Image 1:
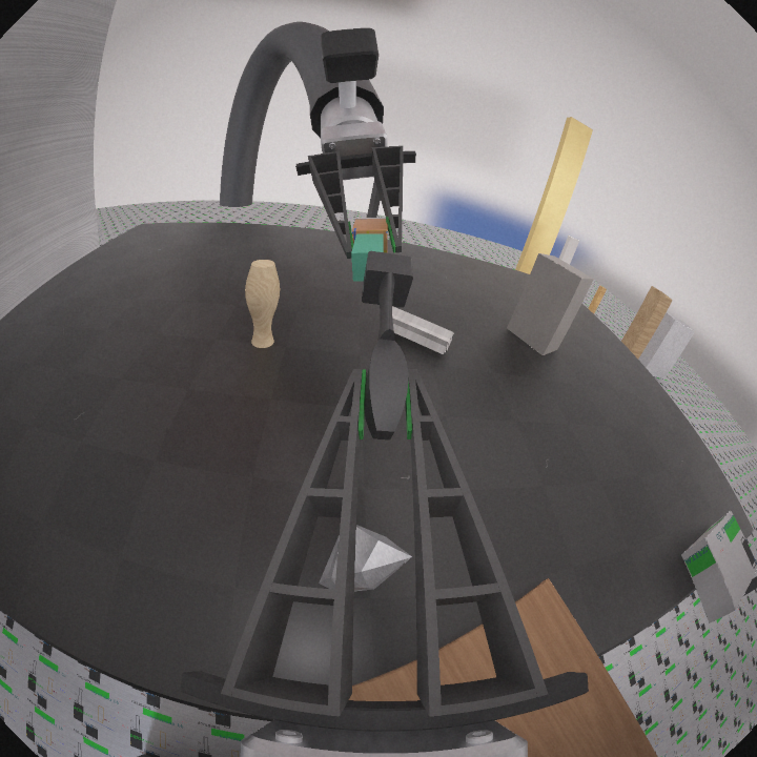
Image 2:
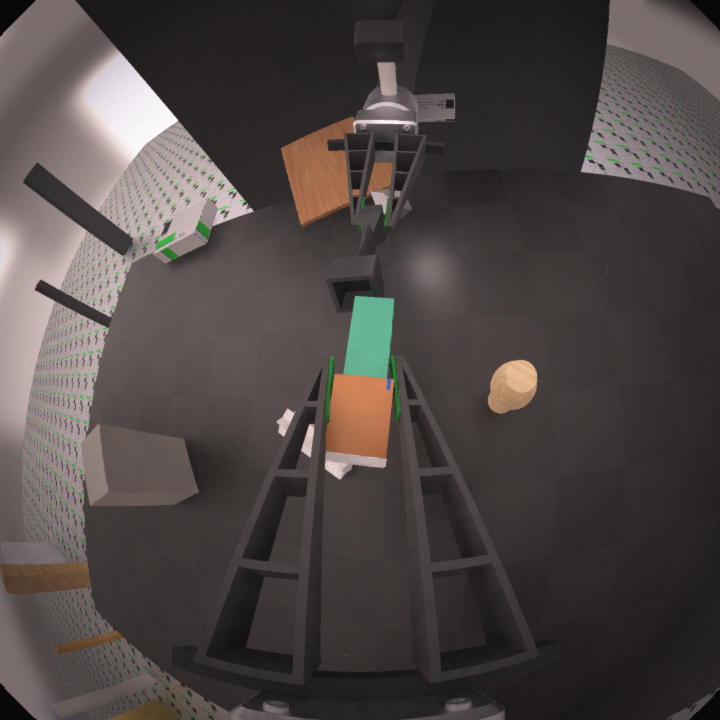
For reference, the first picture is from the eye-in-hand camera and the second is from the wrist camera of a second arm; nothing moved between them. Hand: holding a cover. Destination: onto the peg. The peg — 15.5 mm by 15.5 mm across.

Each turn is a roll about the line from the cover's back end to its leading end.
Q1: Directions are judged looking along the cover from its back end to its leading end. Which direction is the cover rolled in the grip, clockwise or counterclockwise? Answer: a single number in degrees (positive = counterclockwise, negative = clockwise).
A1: -10

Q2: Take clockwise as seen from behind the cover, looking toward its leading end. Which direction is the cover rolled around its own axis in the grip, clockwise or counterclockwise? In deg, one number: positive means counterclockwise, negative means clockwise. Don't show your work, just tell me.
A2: -10

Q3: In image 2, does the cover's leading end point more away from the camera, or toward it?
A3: toward
